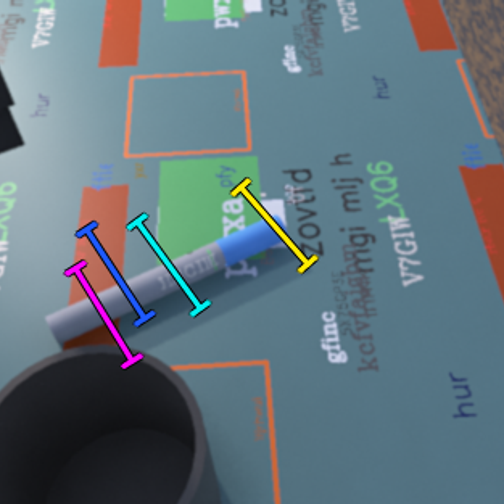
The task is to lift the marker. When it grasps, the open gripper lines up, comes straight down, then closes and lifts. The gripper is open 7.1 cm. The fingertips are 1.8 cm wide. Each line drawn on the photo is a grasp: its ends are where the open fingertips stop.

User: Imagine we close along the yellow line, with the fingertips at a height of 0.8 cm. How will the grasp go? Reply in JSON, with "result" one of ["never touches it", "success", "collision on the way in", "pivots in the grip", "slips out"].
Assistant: {"result": "success"}
